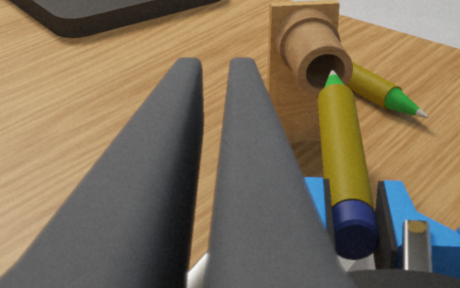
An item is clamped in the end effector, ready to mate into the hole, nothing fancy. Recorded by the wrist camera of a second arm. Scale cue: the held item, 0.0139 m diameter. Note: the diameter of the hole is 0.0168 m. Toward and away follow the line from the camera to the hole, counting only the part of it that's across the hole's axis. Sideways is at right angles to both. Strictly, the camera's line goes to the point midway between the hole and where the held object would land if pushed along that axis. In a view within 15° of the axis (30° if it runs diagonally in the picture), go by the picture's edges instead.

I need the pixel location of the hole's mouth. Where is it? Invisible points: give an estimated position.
(325, 72)
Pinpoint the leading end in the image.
(332, 72)
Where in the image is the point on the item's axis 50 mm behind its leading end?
(341, 137)
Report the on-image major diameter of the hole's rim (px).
41 px
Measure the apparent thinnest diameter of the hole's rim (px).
35 px
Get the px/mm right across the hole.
2.4
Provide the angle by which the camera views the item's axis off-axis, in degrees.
27 deg
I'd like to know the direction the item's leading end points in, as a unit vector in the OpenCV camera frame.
[0.03, -0.38, 0.92]
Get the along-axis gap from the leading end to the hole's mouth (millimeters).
6.3 mm
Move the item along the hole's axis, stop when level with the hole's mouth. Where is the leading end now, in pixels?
(328, 65)
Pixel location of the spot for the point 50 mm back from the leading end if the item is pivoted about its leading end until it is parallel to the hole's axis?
(372, 136)
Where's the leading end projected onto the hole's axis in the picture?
(329, 79)
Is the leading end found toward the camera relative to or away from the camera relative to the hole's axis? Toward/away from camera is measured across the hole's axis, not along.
toward
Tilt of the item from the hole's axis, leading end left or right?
right
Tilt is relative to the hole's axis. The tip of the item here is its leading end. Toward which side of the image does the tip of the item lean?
Right
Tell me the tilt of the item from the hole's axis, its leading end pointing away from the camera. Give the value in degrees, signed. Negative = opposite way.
7
